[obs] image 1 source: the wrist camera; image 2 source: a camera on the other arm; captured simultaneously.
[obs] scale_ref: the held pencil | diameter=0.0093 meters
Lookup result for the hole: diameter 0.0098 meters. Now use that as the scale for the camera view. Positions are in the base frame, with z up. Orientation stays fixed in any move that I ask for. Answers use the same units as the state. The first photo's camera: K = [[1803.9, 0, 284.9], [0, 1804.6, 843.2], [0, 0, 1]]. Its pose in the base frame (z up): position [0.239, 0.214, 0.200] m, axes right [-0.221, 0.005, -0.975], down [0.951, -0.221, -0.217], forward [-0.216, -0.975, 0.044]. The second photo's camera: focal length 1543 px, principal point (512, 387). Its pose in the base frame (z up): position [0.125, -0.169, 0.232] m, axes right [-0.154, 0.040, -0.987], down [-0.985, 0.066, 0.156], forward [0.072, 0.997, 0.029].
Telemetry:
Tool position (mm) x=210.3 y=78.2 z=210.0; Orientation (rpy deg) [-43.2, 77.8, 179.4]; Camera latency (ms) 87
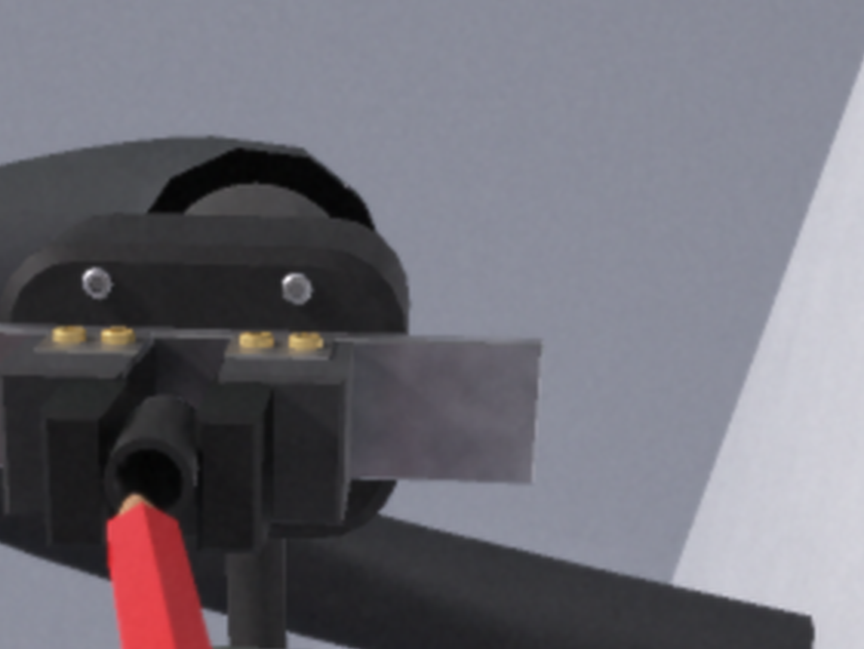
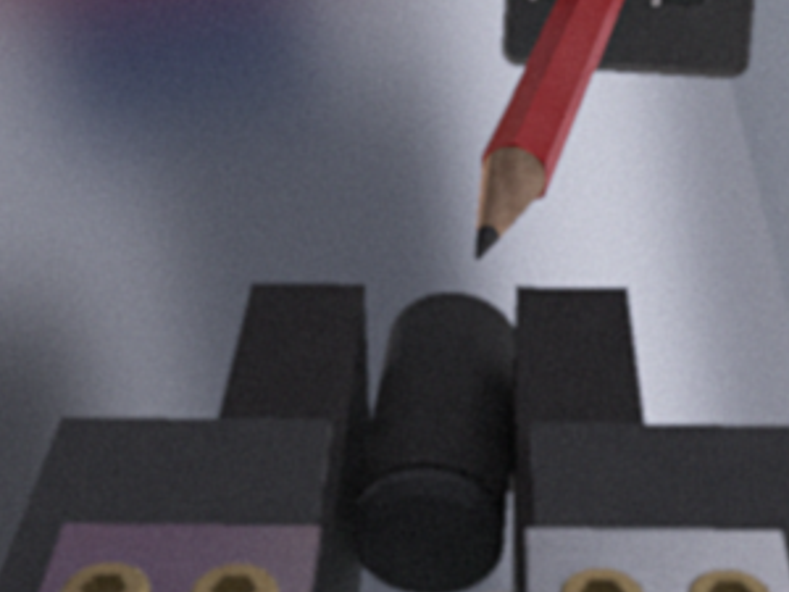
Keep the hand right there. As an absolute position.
x=210.3 y=78.2 z=210.0
